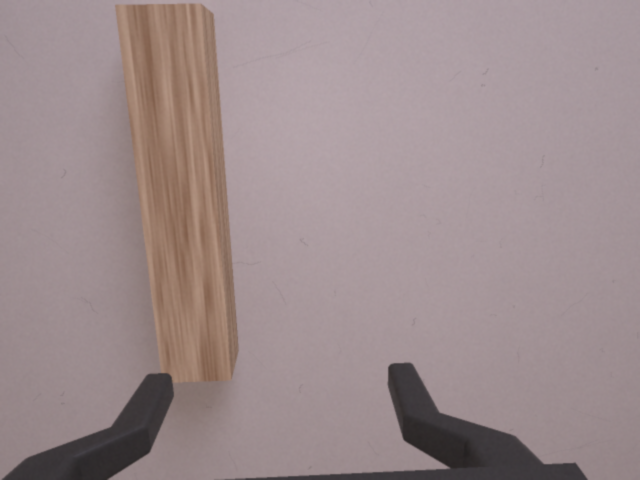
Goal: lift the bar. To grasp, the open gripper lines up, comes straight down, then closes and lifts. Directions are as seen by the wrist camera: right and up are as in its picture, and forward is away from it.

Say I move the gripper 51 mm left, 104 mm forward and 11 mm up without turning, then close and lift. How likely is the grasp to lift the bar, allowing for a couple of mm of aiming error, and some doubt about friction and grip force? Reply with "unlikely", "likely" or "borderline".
likely

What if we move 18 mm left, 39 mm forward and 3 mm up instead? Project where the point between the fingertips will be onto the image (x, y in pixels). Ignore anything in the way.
(241, 343)

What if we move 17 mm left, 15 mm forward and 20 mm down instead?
(231, 430)

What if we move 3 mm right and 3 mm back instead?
(291, 384)

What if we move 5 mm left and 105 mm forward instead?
(287, 323)

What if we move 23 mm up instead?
(280, 305)

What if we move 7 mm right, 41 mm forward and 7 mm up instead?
(307, 333)

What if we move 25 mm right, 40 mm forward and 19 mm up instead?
(355, 300)
